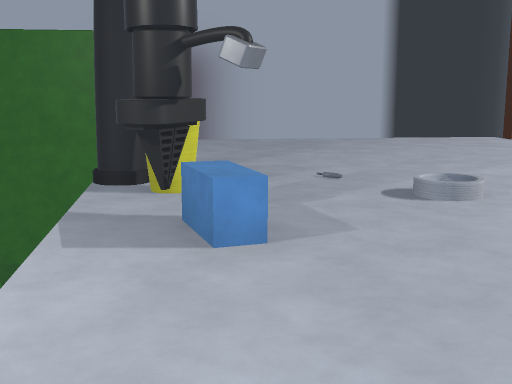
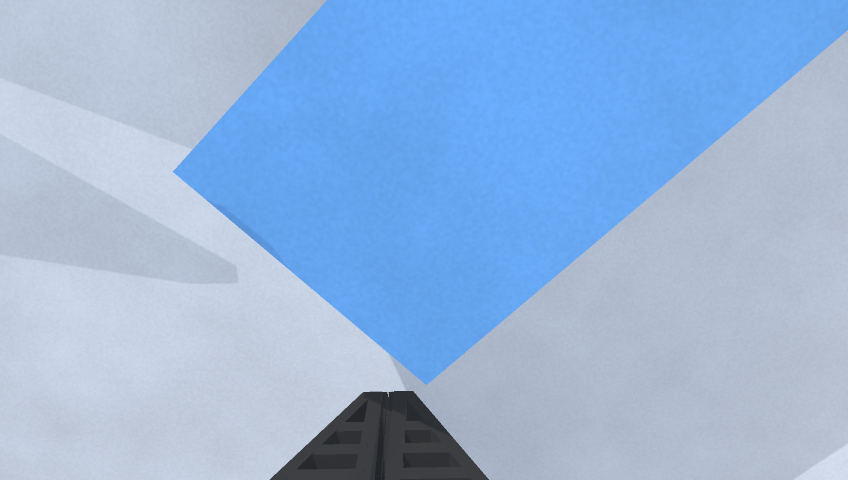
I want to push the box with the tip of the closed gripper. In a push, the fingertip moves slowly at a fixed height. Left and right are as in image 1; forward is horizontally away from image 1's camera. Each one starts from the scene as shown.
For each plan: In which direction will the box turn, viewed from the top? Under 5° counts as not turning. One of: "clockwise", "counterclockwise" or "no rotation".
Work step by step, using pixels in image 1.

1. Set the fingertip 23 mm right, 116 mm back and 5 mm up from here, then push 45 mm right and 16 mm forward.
Center of mass: (221, 199)
Path: (171, 205) to (221, 202)
Looking along the push, its line passes 30 mm right of the center of mass.
Pushing on the right turns it counterclockwise.
Answer: counterclockwise

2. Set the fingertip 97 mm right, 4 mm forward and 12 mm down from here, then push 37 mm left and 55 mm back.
Center of mass: (221, 199)
Path: (252, 199) to (216, 208)
Looking along the push, its line passes 15 mm right of the center of mass.
Pushing on the right turns it counterclockwise.
Answer: counterclockwise

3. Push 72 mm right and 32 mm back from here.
Center of mass: (221, 199)
Path: (165, 189) to (228, 194)
Looking along the push, its line passes 36 mm left of the center of mass.
Pushing on the left turns it clockwise.
Answer: clockwise

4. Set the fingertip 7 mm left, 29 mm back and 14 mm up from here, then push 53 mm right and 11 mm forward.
Center of mass: (221, 199)
Path: (154, 180) to (205, 179)
Looking along the push, its line passes 52 mm left of the center of mass.
Pushing on the left turns it clockwise.
Answer: clockwise

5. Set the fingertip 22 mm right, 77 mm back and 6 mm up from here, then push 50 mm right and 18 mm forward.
Center of mass: (221, 199)
Path: (175, 196) to (227, 192)
Looking along the push, its line passes 7 mm left of the center of mass.
Pushing on the left turns it clockwise.
Answer: clockwise

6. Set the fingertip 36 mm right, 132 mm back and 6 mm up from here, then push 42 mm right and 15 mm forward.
Center of mass: (221, 199)
Path: (182, 207) to (230, 204)
Looking along the push, its line passes 49 mm right of the center of mass.
Pushing on the right turns it counterclockwise.
Answer: counterclockwise
